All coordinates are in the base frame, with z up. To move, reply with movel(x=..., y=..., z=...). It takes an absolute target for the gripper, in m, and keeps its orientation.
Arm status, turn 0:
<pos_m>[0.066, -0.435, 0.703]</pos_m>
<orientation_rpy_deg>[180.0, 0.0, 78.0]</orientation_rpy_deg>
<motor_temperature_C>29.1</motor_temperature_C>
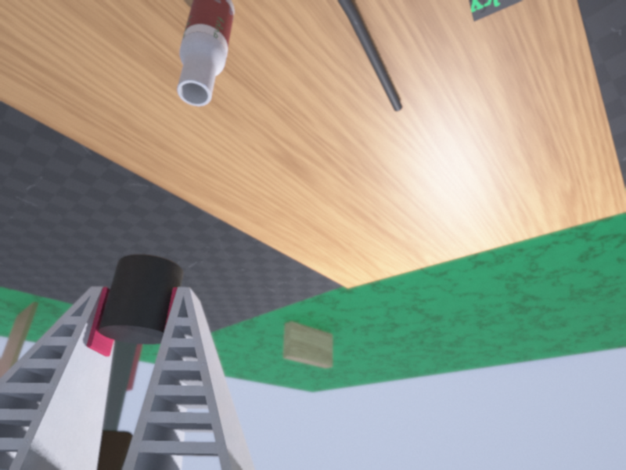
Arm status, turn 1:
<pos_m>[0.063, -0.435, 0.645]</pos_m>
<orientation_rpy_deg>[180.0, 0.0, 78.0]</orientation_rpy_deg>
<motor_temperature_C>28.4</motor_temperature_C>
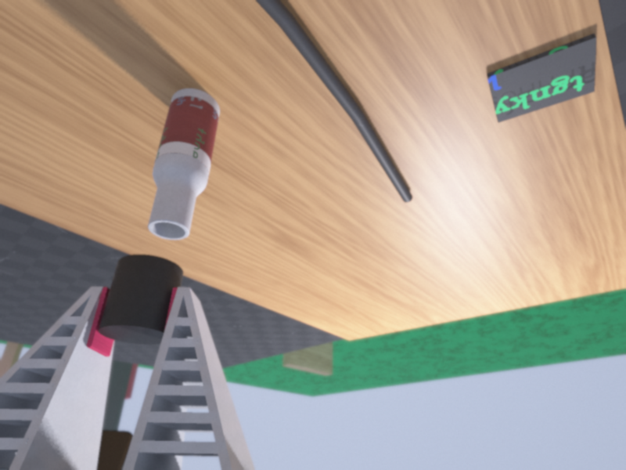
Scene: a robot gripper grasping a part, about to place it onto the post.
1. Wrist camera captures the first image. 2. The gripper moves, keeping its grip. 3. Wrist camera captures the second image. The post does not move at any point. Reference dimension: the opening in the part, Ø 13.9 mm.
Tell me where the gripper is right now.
[0.063, -0.435, 0.645]

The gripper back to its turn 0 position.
movel(x=0.066, y=-0.435, z=0.703)
